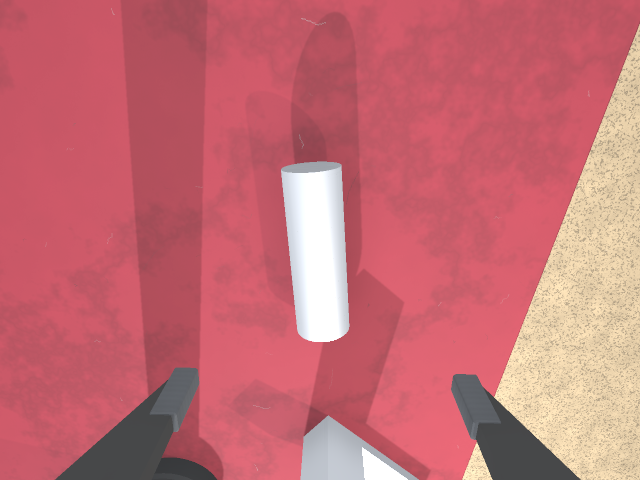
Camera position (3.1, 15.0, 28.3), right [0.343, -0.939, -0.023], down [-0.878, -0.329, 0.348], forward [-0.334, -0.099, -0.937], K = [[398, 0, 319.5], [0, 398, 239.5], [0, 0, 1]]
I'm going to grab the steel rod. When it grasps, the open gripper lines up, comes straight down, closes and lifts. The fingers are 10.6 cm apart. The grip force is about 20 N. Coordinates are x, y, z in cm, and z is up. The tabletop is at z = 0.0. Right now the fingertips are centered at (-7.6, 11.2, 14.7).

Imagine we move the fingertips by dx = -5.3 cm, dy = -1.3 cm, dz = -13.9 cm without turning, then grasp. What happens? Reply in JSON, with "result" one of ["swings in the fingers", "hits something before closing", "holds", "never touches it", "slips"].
{"result": "swings in the fingers"}
